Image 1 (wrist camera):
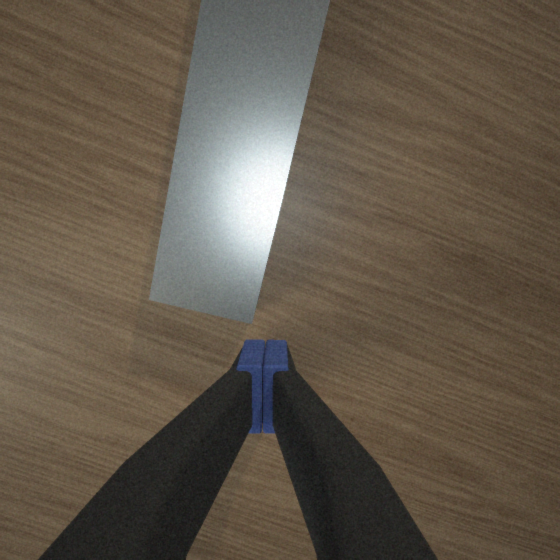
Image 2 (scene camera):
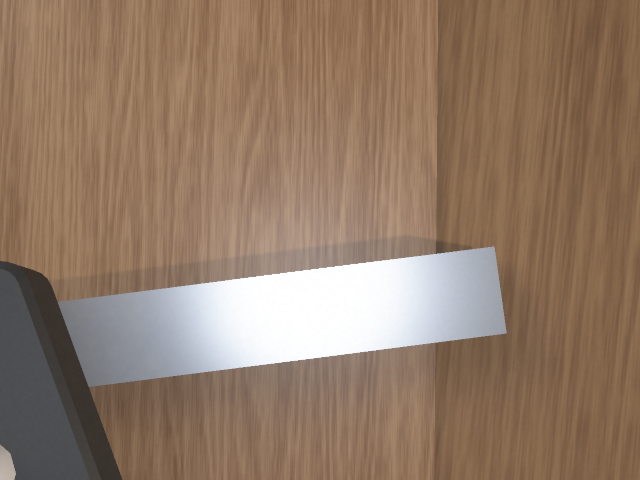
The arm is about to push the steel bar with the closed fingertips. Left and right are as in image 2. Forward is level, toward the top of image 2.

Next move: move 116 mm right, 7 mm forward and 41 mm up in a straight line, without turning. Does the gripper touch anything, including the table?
Yes
